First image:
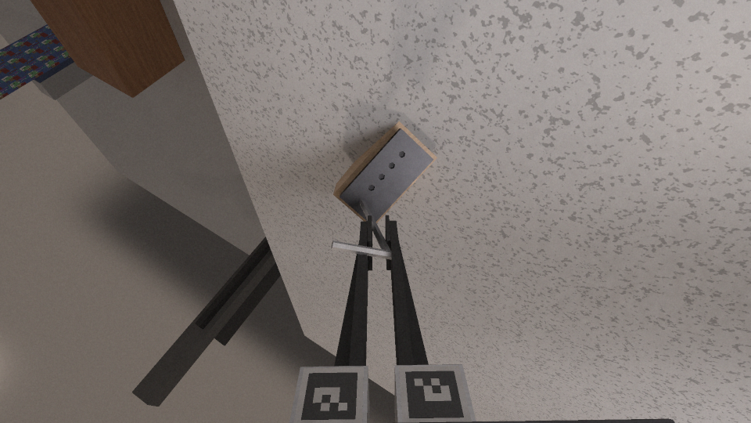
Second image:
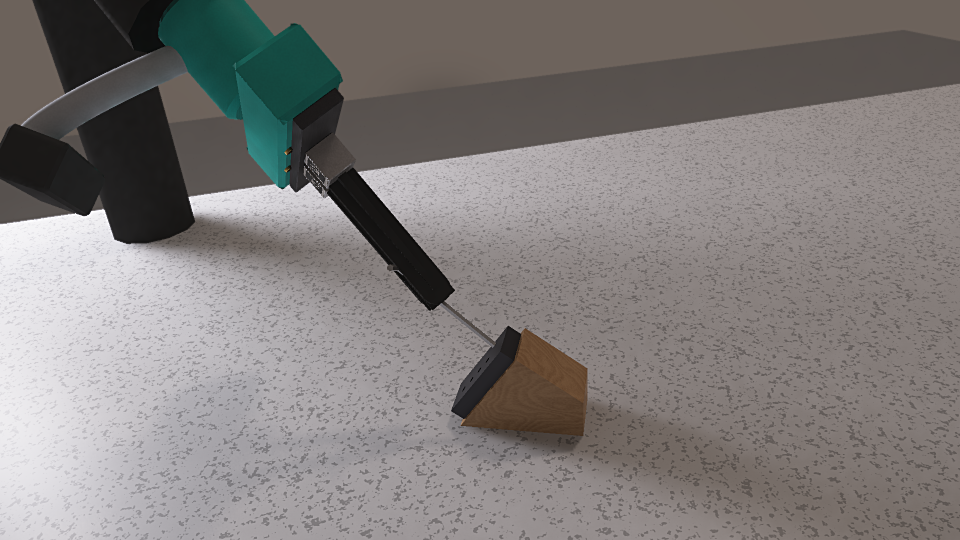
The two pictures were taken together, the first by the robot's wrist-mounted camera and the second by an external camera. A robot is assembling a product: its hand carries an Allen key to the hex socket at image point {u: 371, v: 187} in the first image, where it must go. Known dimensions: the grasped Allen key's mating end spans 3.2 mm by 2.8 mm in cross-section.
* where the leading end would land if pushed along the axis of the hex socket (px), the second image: (497, 347)
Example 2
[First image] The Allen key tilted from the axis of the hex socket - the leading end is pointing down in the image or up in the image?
up
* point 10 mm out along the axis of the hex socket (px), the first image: (372, 191)
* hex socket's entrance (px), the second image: (487, 360)
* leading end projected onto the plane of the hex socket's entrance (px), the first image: (362, 202)
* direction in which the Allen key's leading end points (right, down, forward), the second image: [0.78, 0.62, -0.05]
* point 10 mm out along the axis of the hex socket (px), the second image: (470, 349)
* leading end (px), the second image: (494, 345)
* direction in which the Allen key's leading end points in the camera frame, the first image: [-0.19, -0.34, 0.92]
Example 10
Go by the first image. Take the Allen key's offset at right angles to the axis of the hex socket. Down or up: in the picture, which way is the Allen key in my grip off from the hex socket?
down
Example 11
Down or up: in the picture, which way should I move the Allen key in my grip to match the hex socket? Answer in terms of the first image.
up
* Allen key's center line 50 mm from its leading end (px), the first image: (382, 242)
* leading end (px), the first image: (362, 202)
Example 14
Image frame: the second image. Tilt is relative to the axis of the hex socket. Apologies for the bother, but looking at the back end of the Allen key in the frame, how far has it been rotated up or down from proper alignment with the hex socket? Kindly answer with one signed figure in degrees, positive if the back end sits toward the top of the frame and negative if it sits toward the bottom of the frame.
+6°
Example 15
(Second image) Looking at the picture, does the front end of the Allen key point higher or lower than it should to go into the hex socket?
lower
